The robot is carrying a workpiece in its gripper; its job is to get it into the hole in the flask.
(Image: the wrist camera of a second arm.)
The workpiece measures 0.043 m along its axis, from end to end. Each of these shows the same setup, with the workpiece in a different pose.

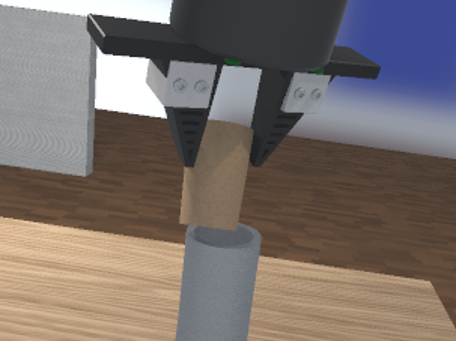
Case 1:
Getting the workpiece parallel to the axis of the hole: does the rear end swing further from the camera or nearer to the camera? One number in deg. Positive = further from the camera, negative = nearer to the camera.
-20.9

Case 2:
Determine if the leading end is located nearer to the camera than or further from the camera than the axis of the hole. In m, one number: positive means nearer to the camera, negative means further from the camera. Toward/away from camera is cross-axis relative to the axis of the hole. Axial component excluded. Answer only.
0.0095

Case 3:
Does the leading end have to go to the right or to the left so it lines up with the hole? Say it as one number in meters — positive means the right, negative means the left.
0.0071

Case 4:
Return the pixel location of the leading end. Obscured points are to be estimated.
(208, 227)

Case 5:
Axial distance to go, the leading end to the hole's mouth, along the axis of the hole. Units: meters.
0.0057 m

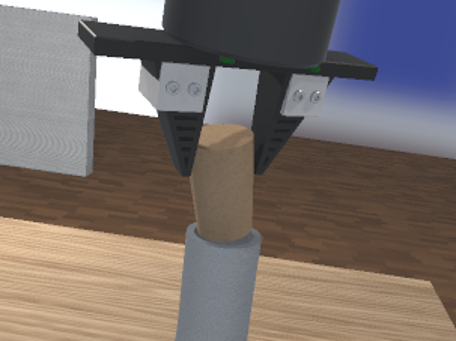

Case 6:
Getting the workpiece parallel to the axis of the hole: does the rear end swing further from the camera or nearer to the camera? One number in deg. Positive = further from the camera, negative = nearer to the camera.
11.4

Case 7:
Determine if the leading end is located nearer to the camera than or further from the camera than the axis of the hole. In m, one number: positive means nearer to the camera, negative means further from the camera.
-0.0001

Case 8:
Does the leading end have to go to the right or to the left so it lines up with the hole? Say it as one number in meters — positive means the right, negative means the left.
0.0001

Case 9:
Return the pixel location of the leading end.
(224, 226)

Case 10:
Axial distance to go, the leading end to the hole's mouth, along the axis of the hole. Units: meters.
0.0031 m

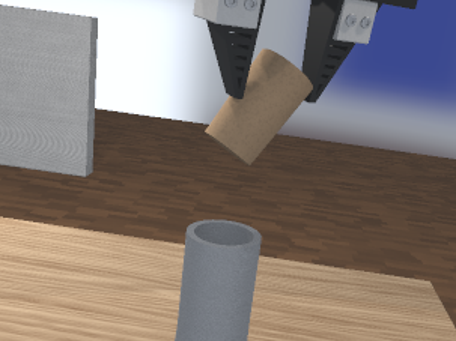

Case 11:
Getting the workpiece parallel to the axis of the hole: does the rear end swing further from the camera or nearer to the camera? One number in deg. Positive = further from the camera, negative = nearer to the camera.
-16.1

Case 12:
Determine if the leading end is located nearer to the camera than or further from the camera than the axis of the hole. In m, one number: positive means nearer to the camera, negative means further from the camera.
-0.0051

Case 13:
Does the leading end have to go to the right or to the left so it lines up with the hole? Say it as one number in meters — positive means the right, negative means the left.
0.0030

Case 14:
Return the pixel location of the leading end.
(227, 149)

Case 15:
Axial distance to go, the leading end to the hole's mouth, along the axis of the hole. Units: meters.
0.0365 m

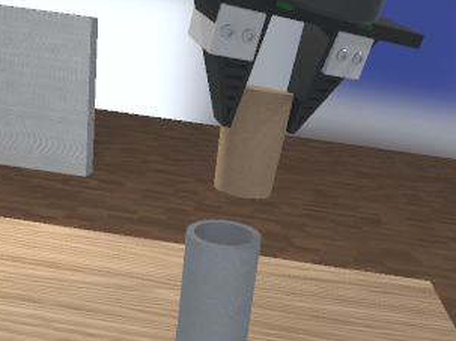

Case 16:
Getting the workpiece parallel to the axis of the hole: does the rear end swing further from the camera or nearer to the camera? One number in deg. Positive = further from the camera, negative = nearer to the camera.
-2.4

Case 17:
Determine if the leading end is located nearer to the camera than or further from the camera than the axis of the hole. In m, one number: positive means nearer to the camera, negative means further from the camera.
0.0033

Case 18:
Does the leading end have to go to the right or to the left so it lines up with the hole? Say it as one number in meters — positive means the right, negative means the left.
-0.0054

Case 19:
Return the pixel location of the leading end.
(242, 189)

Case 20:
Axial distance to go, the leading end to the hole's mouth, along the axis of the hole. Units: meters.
0.0218 m

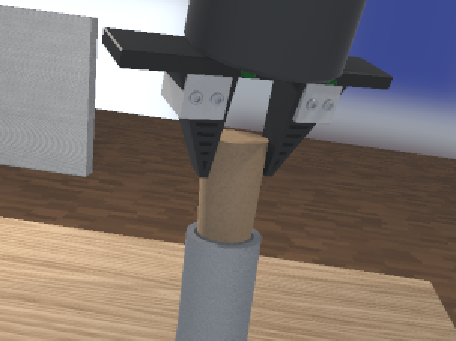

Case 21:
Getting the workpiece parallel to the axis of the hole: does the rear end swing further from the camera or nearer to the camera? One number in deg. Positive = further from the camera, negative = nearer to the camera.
0.0

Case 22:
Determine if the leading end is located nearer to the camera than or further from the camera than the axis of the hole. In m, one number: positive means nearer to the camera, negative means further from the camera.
0.0000

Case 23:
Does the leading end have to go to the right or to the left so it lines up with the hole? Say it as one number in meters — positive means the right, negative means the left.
0.0000

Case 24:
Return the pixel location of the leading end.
(224, 231)

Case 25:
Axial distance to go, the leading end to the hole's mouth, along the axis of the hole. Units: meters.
0.0007 m

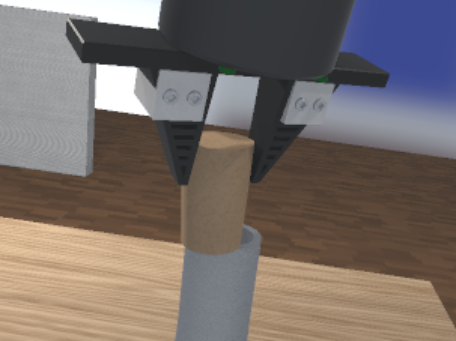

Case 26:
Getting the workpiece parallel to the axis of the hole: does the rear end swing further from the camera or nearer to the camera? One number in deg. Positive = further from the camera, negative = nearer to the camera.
2.2

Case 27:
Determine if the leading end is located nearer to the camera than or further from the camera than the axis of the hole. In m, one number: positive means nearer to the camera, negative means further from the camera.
0.0169

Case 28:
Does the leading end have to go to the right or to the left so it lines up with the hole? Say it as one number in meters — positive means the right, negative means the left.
0.0050

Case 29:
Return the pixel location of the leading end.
(211, 241)

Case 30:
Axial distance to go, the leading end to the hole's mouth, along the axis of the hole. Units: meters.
0.0024 m

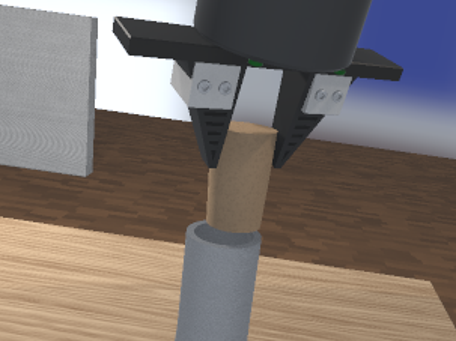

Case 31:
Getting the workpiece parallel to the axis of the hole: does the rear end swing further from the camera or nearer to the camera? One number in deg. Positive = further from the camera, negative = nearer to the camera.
-0.5

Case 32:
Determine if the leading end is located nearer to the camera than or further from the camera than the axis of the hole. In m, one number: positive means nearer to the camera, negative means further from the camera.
-0.0019

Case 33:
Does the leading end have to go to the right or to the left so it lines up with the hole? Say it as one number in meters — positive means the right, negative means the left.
-0.0035

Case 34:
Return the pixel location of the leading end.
(233, 222)

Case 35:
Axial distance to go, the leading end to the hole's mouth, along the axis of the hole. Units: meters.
0.0046 m

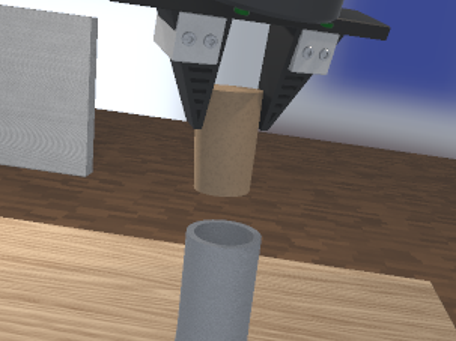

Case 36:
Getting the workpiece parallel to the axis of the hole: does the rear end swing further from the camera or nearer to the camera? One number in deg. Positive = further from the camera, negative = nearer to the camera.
-0.8

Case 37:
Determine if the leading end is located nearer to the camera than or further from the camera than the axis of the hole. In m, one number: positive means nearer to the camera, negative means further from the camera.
-0.0013

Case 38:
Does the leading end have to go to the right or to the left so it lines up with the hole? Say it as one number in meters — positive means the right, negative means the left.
0.0033

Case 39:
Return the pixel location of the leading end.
(221, 188)

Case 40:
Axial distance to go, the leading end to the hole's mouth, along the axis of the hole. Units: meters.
0.0198 m
